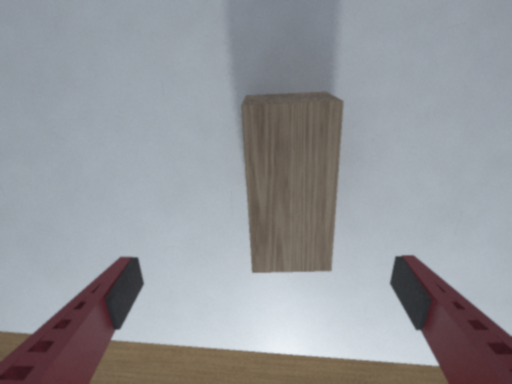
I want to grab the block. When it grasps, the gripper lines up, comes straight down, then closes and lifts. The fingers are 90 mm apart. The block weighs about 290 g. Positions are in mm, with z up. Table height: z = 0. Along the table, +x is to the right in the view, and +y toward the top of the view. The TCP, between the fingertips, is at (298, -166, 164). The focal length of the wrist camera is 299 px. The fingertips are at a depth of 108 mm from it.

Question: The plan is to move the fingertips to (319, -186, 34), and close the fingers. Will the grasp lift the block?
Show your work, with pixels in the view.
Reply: Open fingertips: (232, 185) and (348, 183)
Their height above the table: 34 mm
Way in: clear.
The fingers overlap it by 23 mm from their tips.
Width at the pads: 63 mm
Once gripped, the pads press on it head-on.
Weight: about 290 g
Center of mass: (288, 183), 3 mm horizontally from the middle of where it's gripped
The pads can hold that.
Answer: Yes.

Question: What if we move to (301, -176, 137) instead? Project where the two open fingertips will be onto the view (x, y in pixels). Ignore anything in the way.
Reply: (172, 251) and (371, 250)

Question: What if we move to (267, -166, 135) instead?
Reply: (98, 228) and (297, 226)

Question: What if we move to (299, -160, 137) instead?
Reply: (165, 220) and (372, 218)

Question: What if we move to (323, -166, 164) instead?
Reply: (210, 271) and (462, 270)
